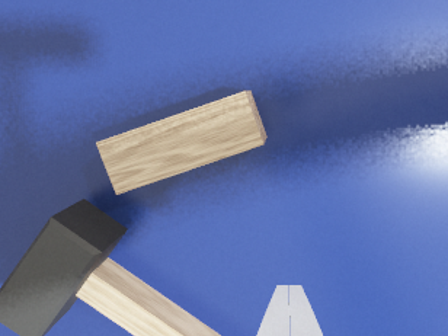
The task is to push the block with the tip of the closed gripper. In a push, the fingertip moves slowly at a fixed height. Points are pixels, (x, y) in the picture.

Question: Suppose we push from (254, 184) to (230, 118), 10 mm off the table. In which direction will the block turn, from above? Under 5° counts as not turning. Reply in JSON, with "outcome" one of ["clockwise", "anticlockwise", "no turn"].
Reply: {"outcome": "anticlockwise"}
